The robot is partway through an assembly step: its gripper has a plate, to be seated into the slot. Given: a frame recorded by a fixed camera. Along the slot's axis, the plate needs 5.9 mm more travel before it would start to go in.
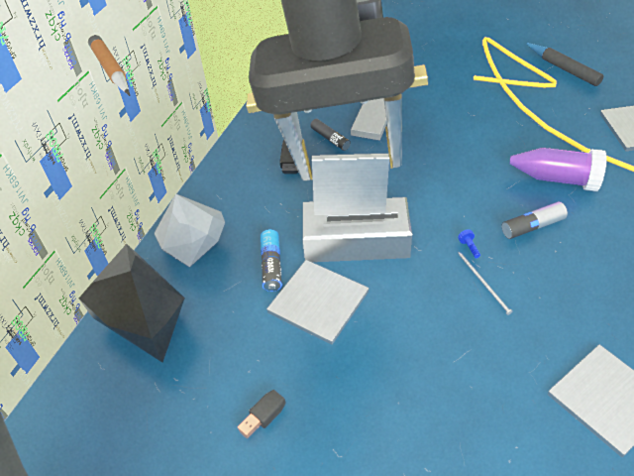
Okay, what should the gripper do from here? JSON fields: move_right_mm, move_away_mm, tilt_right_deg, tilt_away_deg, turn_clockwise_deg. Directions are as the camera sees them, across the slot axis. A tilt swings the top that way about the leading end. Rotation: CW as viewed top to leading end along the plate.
{"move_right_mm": 9.3, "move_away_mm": 0.4, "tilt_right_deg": -2, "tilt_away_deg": 0, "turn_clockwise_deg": 0}

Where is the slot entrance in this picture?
(362, 217)

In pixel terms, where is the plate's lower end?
(349, 212)

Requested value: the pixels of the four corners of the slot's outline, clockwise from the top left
(326, 216), (397, 212), (398, 217), (326, 221)

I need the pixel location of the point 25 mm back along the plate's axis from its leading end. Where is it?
(350, 188)

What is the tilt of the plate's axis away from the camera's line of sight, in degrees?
44

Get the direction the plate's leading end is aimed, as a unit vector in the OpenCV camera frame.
[0.03, 0.66, 0.75]

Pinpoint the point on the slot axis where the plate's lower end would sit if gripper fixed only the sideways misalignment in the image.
(362, 211)

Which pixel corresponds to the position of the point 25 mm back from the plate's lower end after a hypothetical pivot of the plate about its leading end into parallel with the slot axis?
(349, 188)

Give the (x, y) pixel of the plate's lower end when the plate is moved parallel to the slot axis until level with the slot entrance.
(349, 217)

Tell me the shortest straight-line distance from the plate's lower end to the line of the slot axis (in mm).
9.3
